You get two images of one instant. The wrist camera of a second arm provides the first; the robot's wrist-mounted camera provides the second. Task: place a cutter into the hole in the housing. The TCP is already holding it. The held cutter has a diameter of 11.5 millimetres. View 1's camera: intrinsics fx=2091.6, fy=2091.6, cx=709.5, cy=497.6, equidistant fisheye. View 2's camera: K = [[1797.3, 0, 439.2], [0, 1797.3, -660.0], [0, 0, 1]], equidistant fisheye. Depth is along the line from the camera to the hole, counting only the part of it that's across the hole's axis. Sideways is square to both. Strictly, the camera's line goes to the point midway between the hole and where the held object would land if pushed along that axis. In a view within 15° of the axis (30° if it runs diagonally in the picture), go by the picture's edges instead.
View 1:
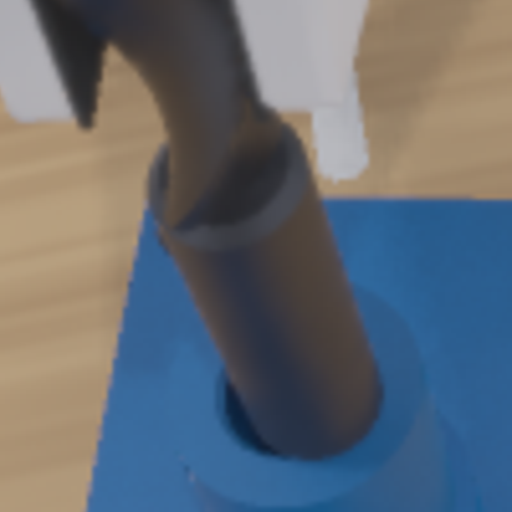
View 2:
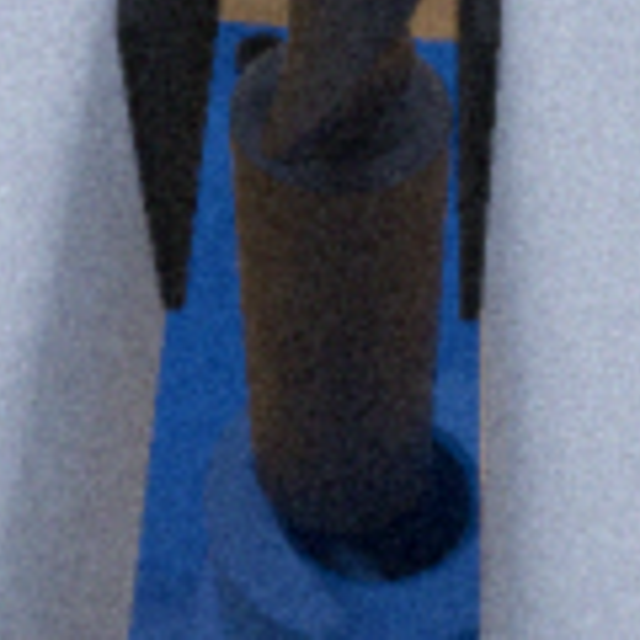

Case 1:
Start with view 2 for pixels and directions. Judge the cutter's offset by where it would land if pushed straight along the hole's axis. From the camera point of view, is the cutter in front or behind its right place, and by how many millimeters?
Behind, 1.9 mm
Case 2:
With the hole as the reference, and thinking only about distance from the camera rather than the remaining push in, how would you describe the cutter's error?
Further from the camera than the target
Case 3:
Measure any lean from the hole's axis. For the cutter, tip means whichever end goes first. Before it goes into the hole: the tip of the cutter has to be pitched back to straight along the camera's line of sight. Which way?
Away from the lens
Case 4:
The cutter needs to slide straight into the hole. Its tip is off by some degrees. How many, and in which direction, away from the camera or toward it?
4 degrees, toward the camera.
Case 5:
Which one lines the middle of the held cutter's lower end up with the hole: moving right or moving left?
right
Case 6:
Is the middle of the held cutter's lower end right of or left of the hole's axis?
left
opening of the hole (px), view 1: (292, 388)
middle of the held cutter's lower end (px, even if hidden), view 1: (318, 403)
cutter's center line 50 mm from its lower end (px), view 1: (186, 74)
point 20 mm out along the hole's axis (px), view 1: (245, 261)
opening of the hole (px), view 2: (378, 496)
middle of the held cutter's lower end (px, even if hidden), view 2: (341, 467)
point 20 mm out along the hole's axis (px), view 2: (384, 352)
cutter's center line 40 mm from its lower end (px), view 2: (340, 74)
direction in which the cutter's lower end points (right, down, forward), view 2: [-0.04, 0.91, 0.40]
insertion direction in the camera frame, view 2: [-0.04, 0.88, 0.47]
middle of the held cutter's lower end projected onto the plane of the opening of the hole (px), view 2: (341, 470)
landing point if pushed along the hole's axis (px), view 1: (319, 406)
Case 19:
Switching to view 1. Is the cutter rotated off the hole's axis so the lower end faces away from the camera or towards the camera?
away
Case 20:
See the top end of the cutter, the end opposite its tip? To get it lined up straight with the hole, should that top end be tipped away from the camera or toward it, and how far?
Away from the camera, 4 degrees.
